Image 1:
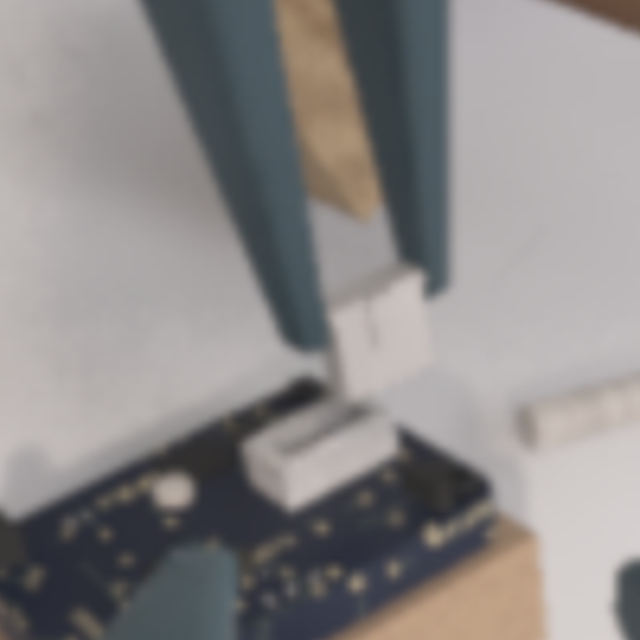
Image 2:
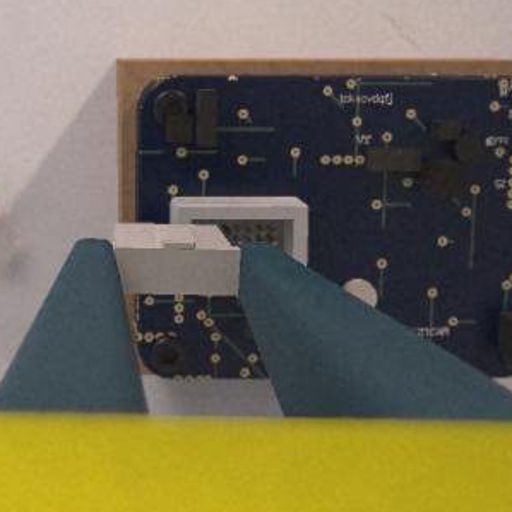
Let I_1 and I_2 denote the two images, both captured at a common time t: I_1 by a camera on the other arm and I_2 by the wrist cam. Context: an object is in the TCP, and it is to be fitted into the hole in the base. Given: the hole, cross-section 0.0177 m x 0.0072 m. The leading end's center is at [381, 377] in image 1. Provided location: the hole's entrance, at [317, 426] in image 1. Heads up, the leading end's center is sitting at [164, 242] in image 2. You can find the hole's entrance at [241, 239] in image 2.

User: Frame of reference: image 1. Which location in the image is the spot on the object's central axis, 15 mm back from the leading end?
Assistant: [366, 298]

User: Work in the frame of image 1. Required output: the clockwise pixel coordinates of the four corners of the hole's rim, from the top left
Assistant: [262, 441], [347, 397], [373, 412], [286, 457]

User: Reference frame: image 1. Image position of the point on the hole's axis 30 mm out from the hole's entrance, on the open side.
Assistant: [288, 265]

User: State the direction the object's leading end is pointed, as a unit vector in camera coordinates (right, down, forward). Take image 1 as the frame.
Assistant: [0.19, 0.85, 0.48]

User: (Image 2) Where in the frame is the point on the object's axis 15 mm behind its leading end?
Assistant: [175, 267]

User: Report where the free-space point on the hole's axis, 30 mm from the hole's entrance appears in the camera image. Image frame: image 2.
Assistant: [282, 287]

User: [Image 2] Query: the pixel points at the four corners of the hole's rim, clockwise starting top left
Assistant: [190, 219], [294, 219], [292, 260], [189, 260]

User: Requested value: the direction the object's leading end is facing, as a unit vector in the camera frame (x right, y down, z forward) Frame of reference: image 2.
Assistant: [-0.03, -0.15, 0.99]

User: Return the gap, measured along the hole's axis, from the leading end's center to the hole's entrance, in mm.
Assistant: 3.4 mm

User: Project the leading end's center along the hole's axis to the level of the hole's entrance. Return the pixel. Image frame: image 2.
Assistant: [162, 238]

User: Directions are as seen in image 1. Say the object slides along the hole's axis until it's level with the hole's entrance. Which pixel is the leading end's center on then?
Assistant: [383, 394]

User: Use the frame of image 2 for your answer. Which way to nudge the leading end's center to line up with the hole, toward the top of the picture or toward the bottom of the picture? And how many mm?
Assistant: down, 0.3 mm

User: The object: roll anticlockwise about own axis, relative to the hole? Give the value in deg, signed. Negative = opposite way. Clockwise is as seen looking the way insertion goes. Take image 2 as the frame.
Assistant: -1

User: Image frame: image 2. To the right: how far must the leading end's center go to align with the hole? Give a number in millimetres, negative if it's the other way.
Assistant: +13.7

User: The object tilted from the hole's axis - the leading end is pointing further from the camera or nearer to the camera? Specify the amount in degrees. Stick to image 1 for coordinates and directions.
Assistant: nearer, 1°

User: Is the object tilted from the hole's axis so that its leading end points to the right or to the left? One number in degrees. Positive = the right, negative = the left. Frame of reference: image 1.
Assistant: +2

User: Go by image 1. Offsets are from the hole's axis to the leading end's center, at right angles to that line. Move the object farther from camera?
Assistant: No

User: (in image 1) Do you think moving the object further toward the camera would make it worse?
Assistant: No
